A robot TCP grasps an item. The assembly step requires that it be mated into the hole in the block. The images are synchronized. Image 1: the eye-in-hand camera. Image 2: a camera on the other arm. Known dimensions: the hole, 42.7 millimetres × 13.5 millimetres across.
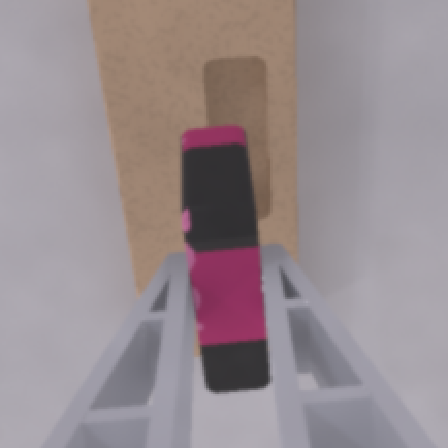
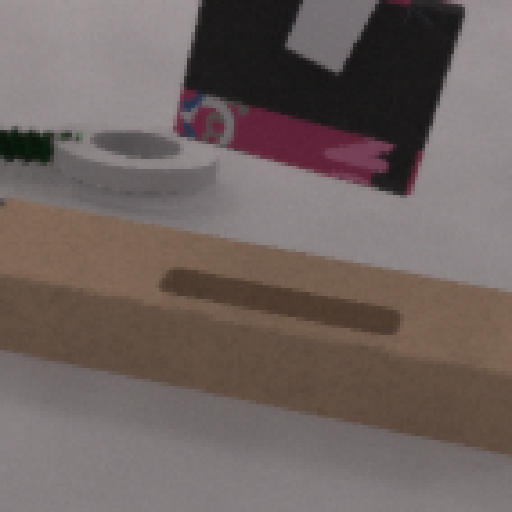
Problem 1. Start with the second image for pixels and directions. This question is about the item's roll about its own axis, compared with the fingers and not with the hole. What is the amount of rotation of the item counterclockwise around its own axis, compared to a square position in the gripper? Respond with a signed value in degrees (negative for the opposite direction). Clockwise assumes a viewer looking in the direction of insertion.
0

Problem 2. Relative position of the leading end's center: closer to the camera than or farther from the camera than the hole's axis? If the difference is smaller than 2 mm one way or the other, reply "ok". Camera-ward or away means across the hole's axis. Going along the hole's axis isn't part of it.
farther

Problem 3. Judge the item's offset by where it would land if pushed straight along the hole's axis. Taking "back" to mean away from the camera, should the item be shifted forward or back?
forward

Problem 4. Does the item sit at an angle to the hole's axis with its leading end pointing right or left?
left

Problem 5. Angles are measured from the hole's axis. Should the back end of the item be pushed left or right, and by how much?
Left, 6°

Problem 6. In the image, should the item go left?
No

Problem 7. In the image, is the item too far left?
Yes

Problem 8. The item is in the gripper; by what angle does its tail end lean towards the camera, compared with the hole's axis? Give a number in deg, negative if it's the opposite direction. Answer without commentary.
0
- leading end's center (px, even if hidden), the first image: (222, 218)
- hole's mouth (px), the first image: (239, 144)
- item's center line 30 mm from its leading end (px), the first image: (229, 306)
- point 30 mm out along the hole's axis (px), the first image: (249, 225)
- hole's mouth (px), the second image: (279, 300)
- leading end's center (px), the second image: (294, 157)
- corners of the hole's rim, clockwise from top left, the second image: (172, 266), (403, 311), (395, 337), (153, 290)
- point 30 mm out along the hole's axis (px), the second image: (306, 133)
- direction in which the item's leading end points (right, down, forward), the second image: [-0.21, 0.86, 0.47]
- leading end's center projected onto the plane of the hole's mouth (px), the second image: (274, 288)
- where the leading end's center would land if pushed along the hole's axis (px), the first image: (216, 154)

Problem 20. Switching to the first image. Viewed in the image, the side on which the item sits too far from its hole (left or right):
Left

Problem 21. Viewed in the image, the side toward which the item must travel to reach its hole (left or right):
Right
